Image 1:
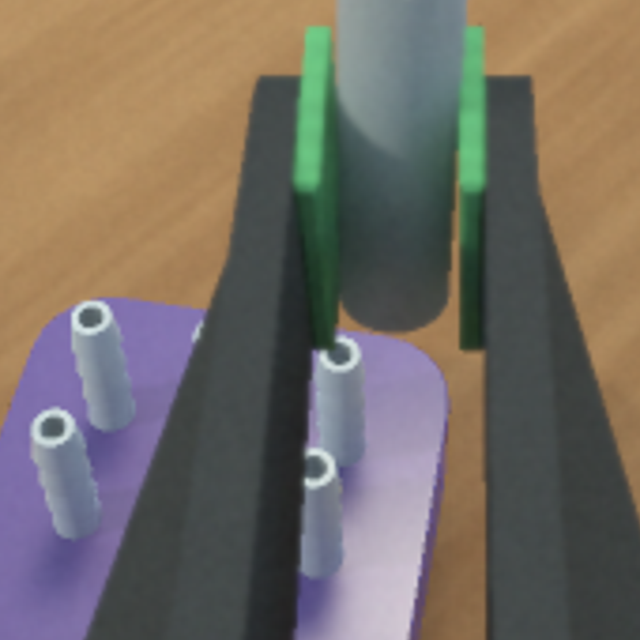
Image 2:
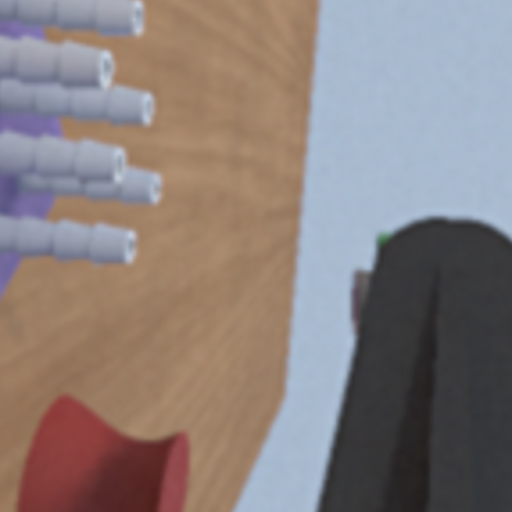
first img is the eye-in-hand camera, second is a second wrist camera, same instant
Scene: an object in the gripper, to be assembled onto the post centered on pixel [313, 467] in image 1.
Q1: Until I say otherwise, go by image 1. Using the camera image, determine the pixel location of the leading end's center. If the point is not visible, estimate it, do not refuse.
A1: (393, 293)

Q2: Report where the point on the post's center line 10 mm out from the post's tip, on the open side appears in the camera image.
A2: (310, 408)

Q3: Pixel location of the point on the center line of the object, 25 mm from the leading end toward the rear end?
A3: (401, 38)

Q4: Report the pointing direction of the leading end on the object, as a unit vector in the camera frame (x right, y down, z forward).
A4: [-0.03, 0.76, 0.65]

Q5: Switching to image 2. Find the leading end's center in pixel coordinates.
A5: (353, 303)

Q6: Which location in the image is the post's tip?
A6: (130, 247)

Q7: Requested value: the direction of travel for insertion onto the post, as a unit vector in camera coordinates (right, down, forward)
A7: [-0.99, -0.10, -0.07]

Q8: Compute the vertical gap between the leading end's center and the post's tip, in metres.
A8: 0.0268 m

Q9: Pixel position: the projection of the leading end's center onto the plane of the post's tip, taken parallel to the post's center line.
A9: (138, 282)

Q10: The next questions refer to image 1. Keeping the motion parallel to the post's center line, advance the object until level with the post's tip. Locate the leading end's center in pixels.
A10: (391, 467)

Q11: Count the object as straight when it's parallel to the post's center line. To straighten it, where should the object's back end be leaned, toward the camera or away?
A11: It should be leaned toward the camera.

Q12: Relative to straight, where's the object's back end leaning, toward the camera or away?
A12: It's leaning away from the camera.

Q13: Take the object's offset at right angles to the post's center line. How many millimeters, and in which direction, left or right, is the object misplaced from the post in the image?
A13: 6.8 mm, right

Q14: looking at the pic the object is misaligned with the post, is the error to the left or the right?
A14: to the right
